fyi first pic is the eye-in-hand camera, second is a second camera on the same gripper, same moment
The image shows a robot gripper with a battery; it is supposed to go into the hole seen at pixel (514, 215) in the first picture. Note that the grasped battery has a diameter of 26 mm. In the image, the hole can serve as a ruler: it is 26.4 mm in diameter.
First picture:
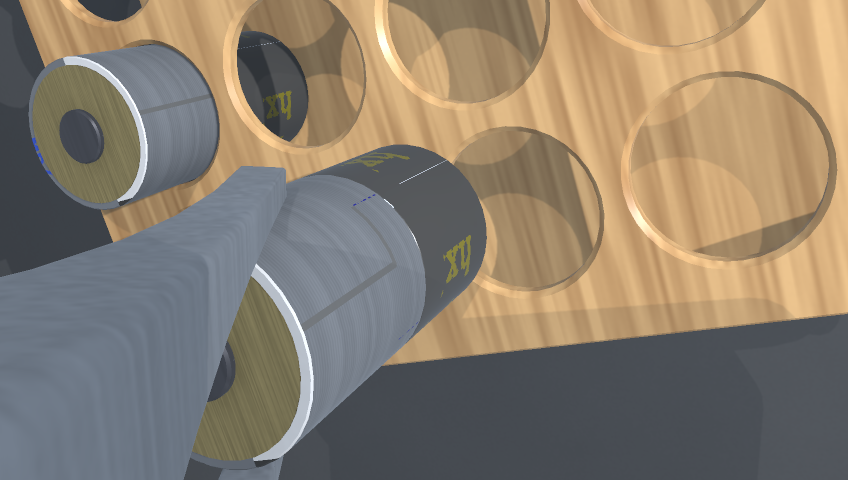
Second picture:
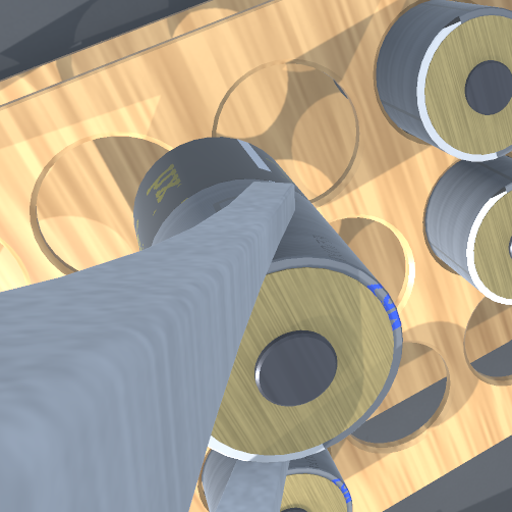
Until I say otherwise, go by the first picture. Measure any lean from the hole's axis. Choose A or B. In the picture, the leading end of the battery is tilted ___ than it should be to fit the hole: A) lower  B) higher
A
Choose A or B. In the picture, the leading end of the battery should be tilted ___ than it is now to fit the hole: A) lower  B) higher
B
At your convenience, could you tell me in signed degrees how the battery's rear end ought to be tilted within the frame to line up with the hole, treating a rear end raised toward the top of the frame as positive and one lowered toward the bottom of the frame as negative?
-2.1°
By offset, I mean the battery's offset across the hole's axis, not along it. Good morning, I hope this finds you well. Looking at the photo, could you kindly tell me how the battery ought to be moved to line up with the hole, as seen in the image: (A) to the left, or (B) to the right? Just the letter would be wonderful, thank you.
B
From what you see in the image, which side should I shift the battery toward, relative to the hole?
The right
